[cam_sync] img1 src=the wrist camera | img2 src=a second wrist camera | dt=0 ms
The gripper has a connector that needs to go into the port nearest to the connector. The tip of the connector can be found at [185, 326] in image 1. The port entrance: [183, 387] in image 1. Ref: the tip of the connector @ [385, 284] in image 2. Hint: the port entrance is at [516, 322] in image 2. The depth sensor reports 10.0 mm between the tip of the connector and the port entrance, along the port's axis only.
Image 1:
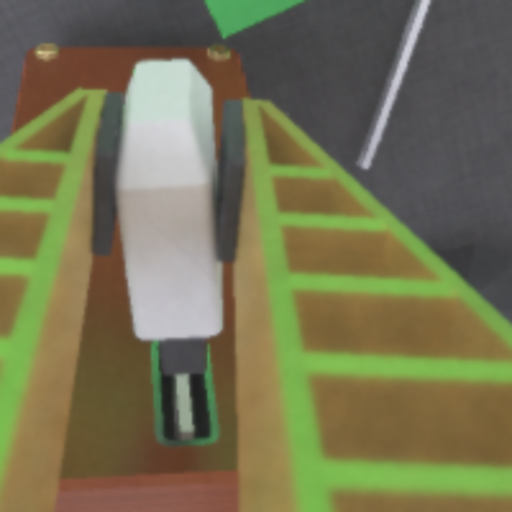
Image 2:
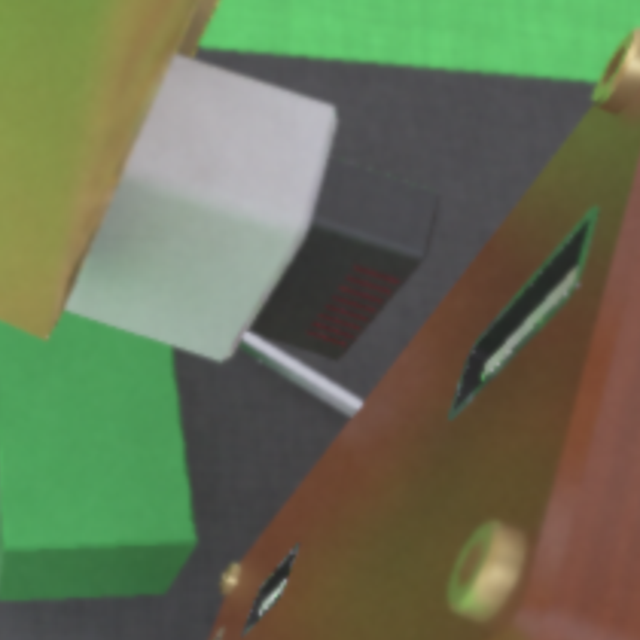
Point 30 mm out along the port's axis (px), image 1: [191, 219]
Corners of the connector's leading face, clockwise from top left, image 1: [167, 283], [206, 281], [206, 374], [162, 376]
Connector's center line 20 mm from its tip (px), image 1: [174, 214]
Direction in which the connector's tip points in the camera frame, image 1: [0.05, 0.86, 0.51]
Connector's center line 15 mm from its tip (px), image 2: [204, 224]
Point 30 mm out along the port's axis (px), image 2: [155, 174]
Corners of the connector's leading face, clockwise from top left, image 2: [442, 189], [426, 259], [337, 364], [352, 304]
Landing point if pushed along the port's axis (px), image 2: [505, 334]
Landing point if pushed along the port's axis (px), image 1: [183, 378]
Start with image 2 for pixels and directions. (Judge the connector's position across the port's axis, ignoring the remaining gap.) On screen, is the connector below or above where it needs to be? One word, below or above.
below
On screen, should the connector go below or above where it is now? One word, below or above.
above
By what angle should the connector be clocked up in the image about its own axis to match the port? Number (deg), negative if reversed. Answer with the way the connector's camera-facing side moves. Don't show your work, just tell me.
+5
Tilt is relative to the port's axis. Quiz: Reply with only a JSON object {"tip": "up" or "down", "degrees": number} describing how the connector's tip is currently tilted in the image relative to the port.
{"tip": "up", "degrees": 4}
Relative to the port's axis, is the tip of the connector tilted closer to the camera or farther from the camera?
Farther
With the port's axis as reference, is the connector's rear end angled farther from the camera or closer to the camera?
Closer
